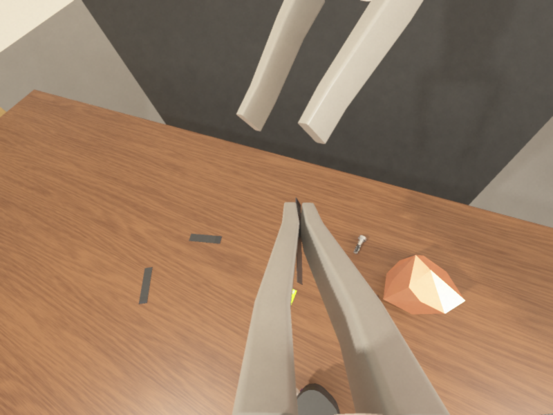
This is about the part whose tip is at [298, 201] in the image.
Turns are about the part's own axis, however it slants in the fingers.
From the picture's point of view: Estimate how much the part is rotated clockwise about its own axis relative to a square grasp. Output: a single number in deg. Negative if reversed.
-20
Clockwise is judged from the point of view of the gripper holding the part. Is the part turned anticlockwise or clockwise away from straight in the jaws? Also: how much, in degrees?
20° anticlockwise
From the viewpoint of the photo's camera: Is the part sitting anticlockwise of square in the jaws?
Yes
